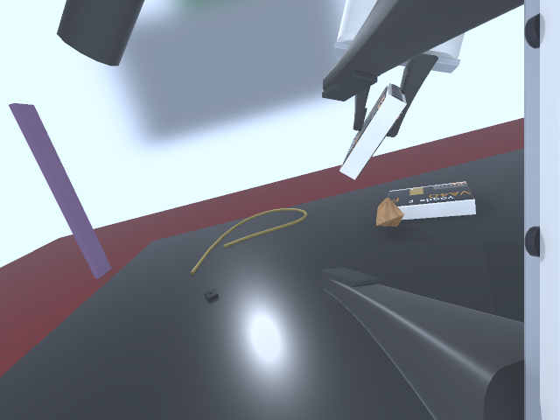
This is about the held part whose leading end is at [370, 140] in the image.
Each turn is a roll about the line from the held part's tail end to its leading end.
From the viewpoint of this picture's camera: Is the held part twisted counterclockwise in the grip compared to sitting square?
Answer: no
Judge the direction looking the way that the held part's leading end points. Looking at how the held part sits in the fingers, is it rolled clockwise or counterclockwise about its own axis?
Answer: counterclockwise
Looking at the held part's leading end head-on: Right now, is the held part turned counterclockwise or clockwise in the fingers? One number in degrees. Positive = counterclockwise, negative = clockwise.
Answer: -17
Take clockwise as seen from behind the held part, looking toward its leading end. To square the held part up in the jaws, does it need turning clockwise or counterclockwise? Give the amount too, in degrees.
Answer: clockwise, 17°
